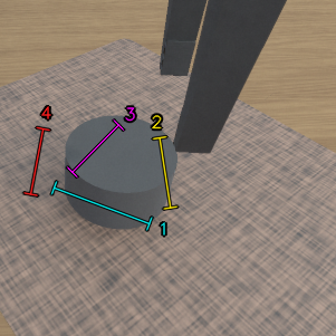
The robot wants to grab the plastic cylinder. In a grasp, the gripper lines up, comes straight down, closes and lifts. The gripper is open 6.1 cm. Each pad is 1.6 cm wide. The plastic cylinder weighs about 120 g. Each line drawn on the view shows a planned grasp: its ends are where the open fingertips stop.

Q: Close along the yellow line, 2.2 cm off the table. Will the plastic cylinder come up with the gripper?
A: No
